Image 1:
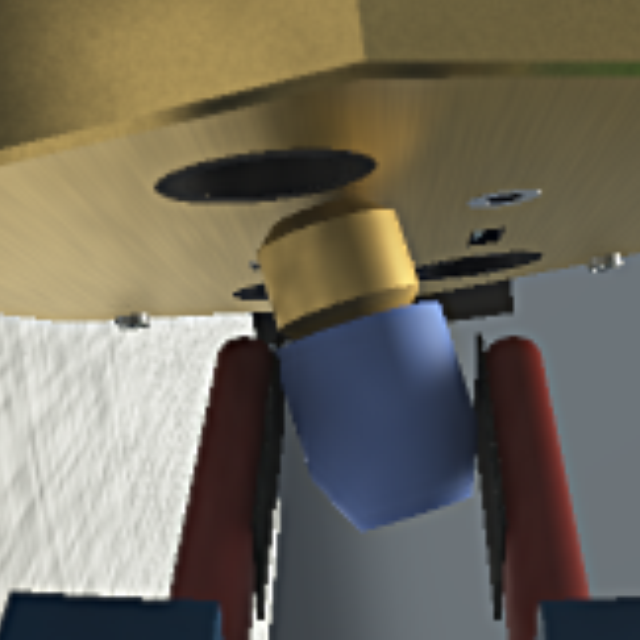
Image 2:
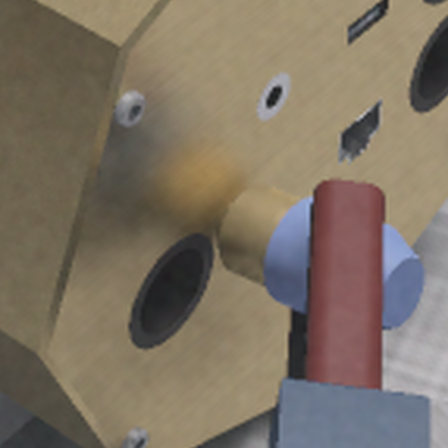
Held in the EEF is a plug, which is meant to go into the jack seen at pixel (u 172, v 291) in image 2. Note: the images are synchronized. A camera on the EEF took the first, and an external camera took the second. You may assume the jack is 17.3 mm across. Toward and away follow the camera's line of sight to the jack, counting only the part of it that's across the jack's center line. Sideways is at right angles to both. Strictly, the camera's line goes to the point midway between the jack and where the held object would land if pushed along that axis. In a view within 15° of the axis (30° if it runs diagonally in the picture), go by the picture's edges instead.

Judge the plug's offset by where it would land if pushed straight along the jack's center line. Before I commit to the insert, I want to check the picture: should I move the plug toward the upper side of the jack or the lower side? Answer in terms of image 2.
Move it toward the lower side in the picture.
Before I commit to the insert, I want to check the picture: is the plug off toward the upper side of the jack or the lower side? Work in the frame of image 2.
It's off toward the upper side in the picture.
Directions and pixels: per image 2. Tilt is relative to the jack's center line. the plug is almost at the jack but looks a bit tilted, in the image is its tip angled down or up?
its tip is angled down.
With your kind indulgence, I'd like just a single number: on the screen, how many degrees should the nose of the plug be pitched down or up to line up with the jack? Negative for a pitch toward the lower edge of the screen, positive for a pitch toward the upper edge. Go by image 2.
+6°
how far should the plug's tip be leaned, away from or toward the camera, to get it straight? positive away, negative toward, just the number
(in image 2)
-9°
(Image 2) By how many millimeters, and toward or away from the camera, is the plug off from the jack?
6.4 mm away from the camera.
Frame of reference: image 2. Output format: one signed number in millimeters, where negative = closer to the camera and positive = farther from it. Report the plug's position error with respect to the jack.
6.4
